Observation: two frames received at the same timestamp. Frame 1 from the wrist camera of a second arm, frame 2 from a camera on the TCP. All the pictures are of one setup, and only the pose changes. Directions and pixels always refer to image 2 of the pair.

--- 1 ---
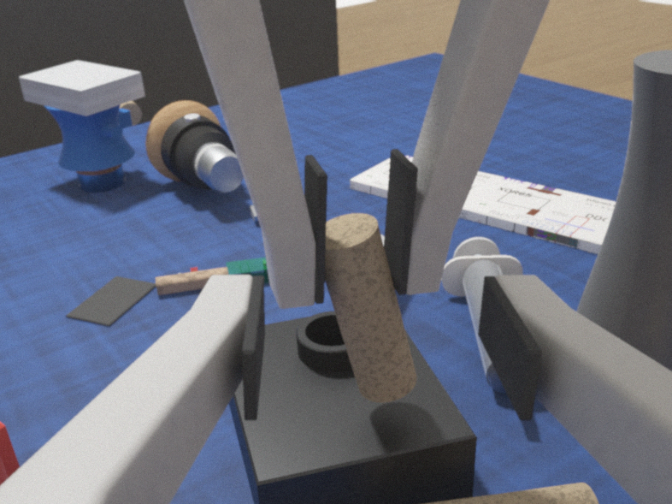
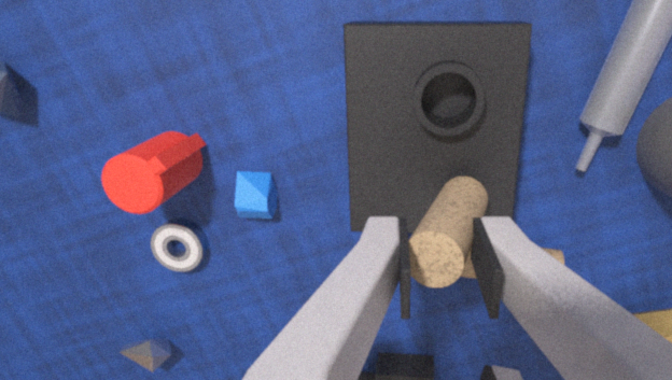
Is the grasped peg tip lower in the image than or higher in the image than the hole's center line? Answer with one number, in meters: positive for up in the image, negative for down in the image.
-0.0332
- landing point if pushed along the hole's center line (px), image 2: (463, 197)
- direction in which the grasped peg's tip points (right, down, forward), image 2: [0.29, -0.39, 0.87]

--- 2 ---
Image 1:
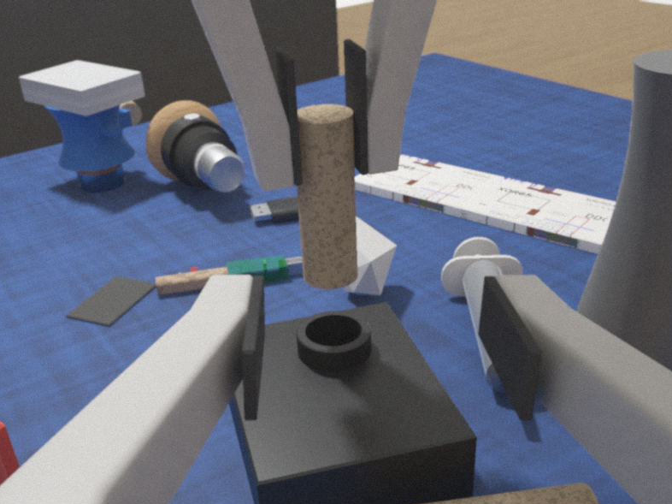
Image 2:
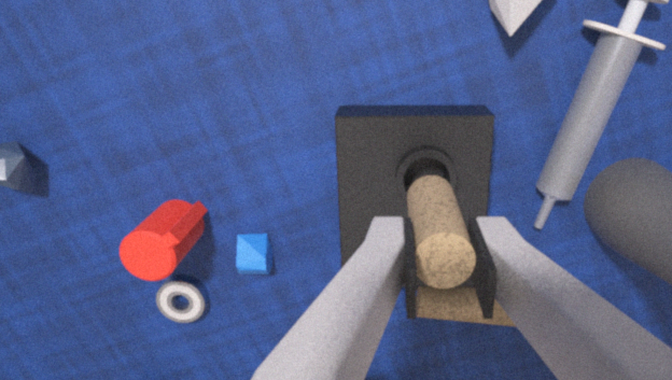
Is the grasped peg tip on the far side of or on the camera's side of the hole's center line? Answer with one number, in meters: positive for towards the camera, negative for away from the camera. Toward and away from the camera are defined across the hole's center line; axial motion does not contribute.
0.0000
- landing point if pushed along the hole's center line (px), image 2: (426, 180)
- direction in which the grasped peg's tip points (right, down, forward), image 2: [0.00, -0.41, 0.91]

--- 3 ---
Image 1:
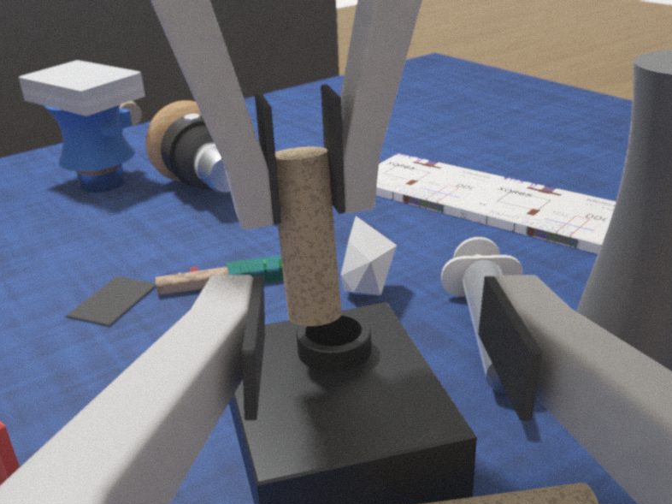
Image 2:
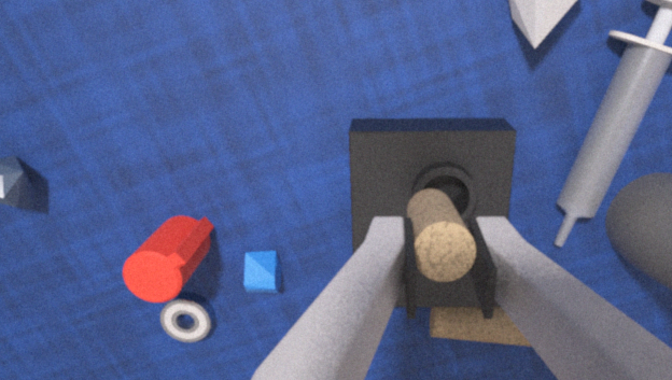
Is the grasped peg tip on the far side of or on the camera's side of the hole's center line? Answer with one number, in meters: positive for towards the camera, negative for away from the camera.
-0.0003
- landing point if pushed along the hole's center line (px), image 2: (428, 203)
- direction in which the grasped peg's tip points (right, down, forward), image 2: [0.00, -0.26, 0.96]

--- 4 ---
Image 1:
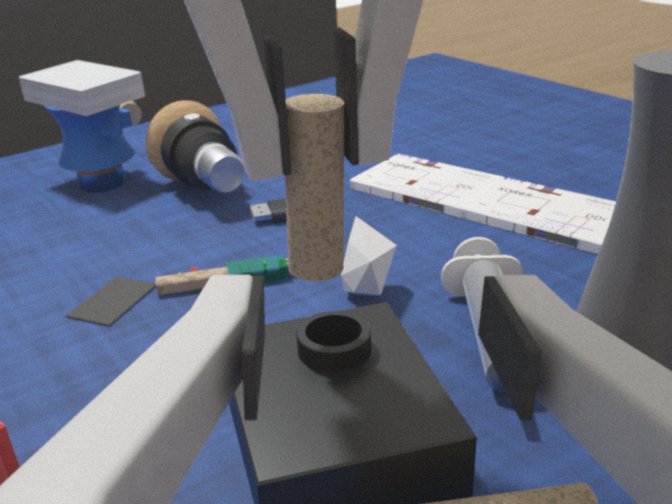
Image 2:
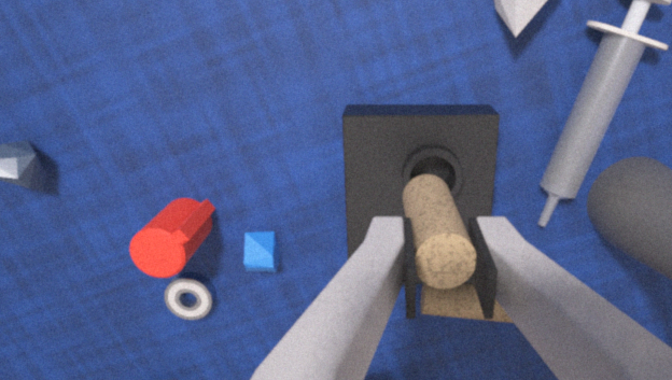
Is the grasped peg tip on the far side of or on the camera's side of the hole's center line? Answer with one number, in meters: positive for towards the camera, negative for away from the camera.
0.0016
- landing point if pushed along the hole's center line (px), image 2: (422, 177)
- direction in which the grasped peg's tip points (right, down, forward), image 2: [-0.04, -0.42, 0.91]

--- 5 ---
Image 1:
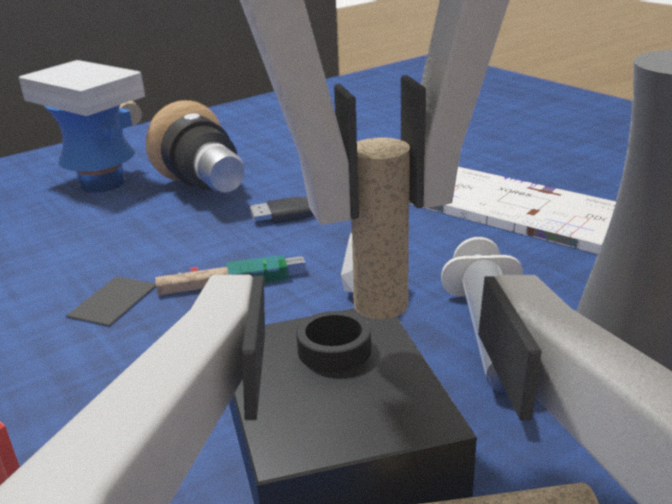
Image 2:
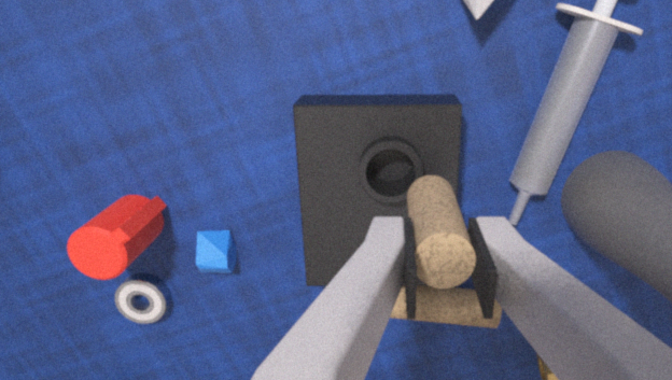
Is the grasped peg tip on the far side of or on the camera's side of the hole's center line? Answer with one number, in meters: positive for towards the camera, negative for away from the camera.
-0.0076
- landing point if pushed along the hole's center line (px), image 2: (428, 188)
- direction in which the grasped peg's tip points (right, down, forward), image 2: [0.00, -0.41, 0.91]
